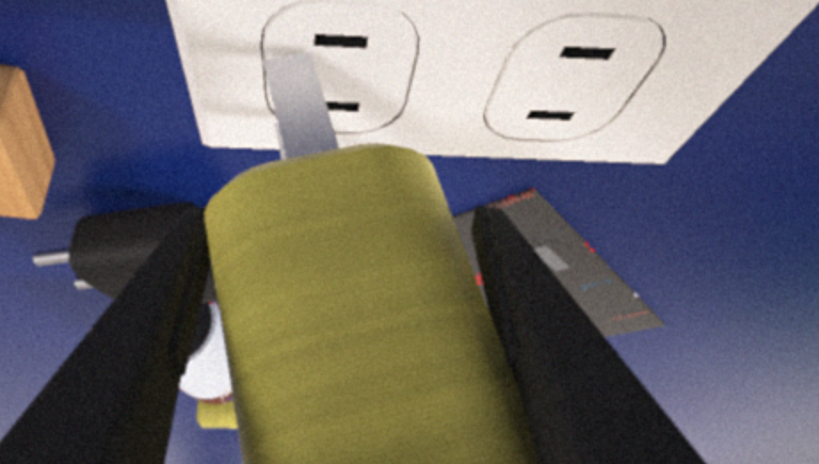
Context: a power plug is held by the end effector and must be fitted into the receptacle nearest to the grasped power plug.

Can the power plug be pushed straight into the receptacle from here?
No. Swing the power plug's tail end 14° to the left, pivoting on its tip. Turn it 4° clockwise, as seen from its tail end. Move the power plug 6.5 mm to the right and 2.6 mm toward the viewer. Then guide it straight in.
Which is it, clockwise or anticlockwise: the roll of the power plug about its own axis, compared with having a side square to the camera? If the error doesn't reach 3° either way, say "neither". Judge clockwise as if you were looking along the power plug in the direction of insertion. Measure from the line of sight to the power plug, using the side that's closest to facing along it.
Clockwise
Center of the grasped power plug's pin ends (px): [290, 91]
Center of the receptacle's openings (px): [338, 76]
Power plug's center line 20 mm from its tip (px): [322, 210]
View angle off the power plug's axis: 48°
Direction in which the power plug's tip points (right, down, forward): [-0.24, -0.86, 0.45]
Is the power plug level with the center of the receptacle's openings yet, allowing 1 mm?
Yes
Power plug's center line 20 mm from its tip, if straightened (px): [283, 215]
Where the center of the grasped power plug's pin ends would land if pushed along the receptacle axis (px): [291, 86]
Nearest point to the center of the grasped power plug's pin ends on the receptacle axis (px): [338, 80]
